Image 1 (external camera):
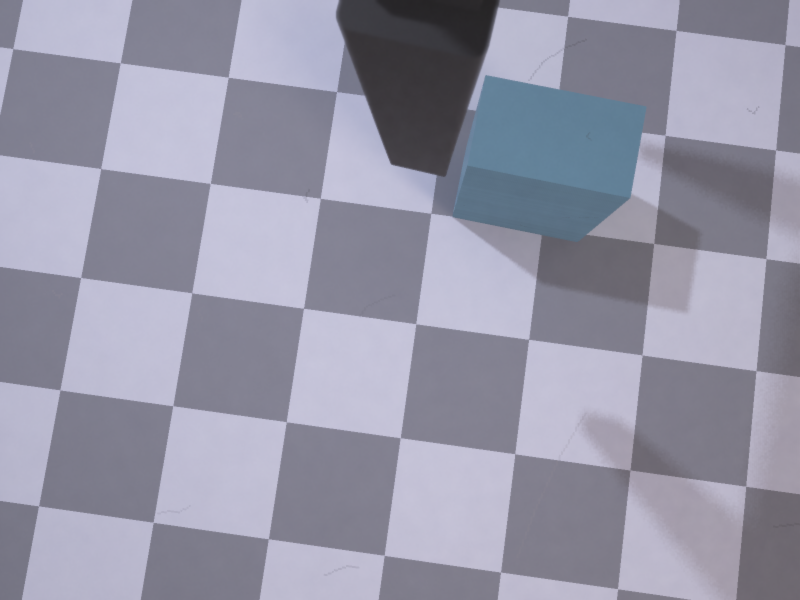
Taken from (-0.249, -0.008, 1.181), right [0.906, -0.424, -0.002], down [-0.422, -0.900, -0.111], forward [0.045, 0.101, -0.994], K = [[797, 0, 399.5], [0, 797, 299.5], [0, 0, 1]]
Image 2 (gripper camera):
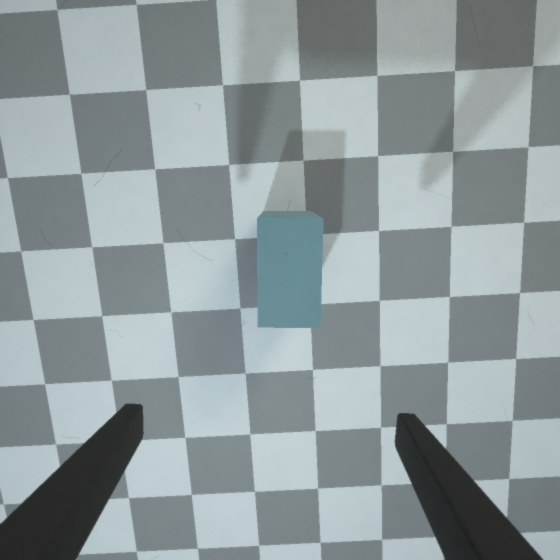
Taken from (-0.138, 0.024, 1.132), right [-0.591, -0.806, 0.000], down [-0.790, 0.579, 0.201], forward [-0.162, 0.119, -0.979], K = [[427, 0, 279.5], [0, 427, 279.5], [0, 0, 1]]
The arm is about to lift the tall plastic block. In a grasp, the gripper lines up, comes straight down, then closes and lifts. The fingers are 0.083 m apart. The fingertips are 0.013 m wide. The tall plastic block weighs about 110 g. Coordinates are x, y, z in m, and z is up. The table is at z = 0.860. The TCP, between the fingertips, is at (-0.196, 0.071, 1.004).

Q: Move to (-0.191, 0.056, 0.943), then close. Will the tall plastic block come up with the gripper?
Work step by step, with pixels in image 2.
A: Open fingertips: (203, 324) and (382, 330)
Their height above the table: 0.083 m
Way in: clear.
Between the pads: nothing. They close 0.007 m short of it.
Answer: No.

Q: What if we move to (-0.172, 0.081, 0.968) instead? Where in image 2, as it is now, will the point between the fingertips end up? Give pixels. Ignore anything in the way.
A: (214, 345)

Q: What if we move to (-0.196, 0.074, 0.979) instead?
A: (264, 394)

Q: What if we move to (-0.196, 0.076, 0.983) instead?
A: (259, 401)

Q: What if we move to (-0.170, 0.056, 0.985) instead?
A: (261, 320)

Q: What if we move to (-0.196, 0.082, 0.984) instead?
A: (246, 412)

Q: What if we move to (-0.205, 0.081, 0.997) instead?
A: (263, 446)

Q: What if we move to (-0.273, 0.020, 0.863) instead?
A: (404, 355)
